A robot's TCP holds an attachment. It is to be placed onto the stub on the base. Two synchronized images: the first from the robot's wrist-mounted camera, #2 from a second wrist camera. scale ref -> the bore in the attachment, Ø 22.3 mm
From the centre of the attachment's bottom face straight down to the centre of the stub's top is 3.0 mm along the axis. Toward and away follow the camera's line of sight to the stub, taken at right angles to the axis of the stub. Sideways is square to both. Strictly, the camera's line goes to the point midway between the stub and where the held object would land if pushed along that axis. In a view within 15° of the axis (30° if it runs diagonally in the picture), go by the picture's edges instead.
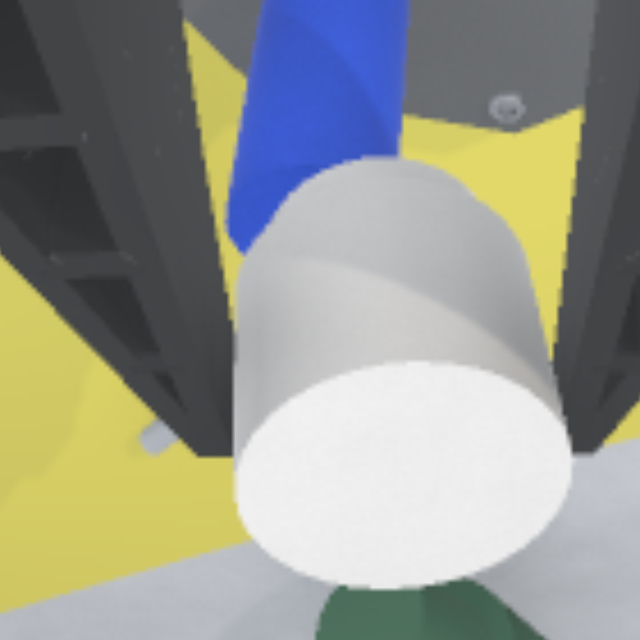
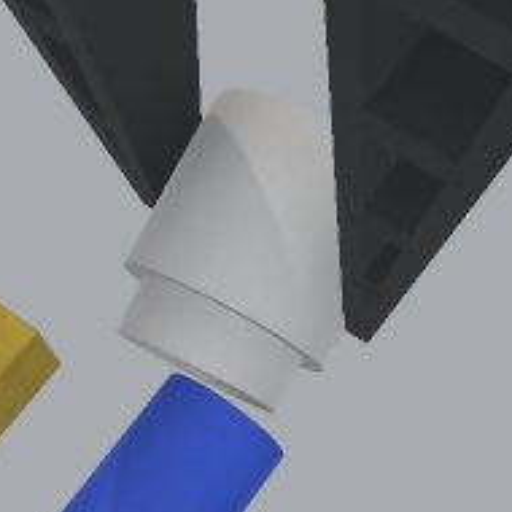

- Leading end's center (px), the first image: (377, 248)
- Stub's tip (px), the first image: (310, 224)
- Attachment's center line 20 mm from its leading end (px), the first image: (389, 357)
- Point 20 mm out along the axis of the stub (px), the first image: (297, 353)
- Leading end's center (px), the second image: (196, 373)
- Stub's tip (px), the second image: (227, 416)
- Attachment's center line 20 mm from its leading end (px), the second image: (255, 262)
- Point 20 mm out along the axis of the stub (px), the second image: (302, 317)
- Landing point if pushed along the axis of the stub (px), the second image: (184, 388)
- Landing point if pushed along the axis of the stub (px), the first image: (378, 230)

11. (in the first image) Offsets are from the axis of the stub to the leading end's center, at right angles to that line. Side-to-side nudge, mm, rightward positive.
-8.6 mm

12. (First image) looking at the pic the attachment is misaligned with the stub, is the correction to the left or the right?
to the left

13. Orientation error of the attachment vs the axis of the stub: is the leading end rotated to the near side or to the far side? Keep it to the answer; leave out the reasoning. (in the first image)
Far side

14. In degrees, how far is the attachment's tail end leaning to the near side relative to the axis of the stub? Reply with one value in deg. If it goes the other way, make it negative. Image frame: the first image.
11

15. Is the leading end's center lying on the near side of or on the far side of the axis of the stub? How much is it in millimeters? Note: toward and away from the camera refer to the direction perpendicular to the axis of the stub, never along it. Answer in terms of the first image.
0.1 mm to the far side

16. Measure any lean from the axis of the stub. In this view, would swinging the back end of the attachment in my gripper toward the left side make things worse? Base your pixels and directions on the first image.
No

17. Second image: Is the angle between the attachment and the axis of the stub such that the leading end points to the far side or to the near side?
Far side

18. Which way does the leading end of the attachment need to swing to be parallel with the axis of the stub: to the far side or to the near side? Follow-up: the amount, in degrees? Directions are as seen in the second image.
8° to the near side
